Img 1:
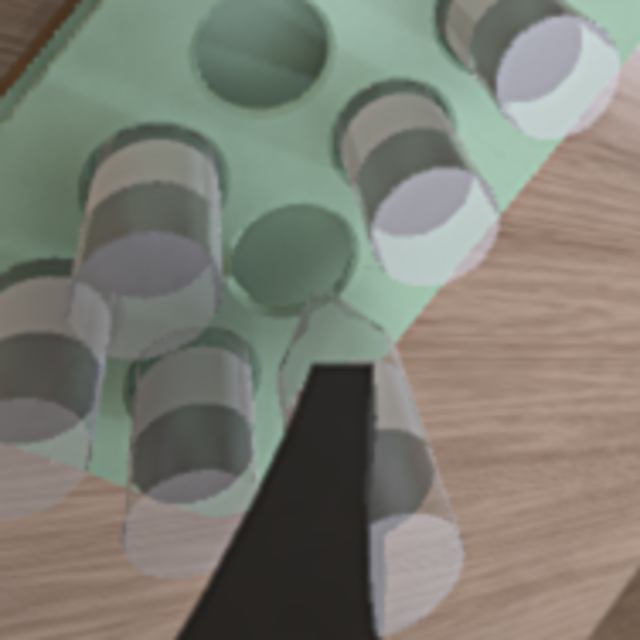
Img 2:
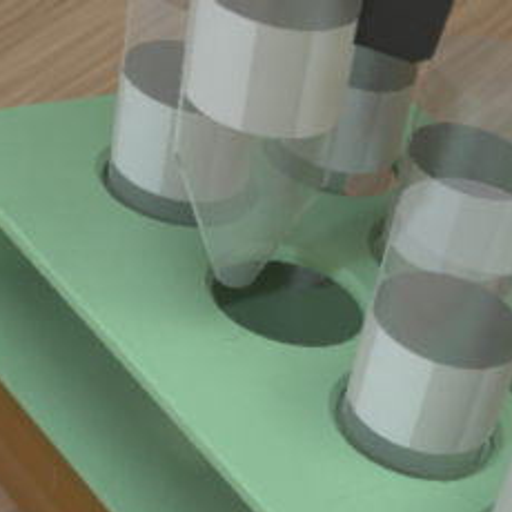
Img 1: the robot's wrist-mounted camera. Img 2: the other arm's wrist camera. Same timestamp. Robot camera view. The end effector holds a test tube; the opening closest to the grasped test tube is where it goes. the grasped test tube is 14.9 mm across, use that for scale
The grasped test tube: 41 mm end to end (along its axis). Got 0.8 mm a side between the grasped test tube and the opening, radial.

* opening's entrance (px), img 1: (293, 260)
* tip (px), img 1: (321, 300)
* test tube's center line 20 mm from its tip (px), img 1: (348, 410)
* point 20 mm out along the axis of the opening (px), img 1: (311, 361)
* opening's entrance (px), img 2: (290, 293)
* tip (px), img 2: (233, 276)
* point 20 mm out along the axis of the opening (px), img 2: (330, 120)
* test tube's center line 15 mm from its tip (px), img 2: (254, 145)
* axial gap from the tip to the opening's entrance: 1.9 mm
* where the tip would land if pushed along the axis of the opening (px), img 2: (230, 292)
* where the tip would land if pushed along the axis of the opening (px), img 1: (319, 292)

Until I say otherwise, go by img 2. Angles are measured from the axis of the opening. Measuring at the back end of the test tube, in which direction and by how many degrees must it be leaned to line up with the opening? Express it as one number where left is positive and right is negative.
-1.6°

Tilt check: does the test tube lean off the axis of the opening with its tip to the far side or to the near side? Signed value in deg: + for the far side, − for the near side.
1.2

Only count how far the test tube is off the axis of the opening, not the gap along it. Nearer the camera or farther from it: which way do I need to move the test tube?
Farther from it.

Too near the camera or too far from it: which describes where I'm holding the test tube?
Too near the camera.

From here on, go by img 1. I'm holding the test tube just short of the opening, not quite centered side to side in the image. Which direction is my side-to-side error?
Rightward.

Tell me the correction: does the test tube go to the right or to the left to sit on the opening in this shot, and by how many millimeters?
To the left, 2.5 millimeters
